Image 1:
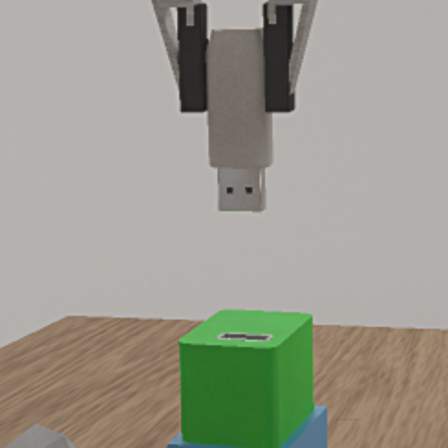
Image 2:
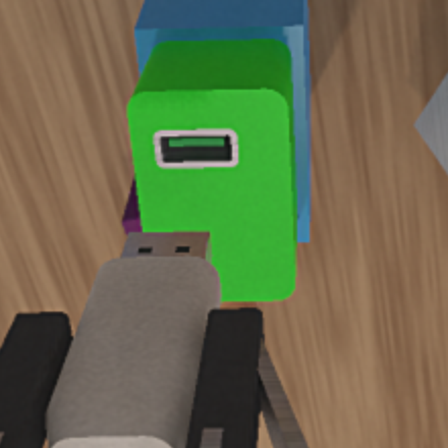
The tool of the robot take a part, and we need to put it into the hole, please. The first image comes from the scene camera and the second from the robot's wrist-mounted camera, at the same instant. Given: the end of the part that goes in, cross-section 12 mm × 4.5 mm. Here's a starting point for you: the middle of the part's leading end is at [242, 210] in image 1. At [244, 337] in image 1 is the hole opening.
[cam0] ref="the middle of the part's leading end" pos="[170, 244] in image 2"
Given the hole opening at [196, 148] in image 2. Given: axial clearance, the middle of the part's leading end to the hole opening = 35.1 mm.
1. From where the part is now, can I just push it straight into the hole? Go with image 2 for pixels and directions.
Yes. It's lined up and straight, so slide it straight in.

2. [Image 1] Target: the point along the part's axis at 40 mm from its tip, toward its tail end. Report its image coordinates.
[238, 61]

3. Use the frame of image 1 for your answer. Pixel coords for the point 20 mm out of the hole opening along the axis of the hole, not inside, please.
[243, 265]

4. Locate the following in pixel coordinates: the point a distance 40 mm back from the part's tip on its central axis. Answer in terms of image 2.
[127, 414]

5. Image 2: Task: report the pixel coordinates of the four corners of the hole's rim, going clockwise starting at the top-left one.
[159, 136], [230, 134], [232, 161], [162, 162]

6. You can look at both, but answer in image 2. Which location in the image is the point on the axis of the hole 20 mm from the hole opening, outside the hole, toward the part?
[183, 198]

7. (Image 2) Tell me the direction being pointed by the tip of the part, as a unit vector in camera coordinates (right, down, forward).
[-0.01, -0.53, 0.85]

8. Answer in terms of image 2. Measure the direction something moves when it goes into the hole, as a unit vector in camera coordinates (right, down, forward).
[-0.01, -0.53, 0.85]

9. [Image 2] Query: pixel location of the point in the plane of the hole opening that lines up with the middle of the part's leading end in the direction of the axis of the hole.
[195, 148]

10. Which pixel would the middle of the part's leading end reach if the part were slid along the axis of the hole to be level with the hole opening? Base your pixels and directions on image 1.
[245, 337]

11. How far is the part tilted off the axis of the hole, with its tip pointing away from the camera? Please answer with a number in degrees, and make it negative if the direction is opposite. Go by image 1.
0

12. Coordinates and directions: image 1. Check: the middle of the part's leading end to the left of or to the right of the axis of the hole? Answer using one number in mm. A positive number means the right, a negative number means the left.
0.2
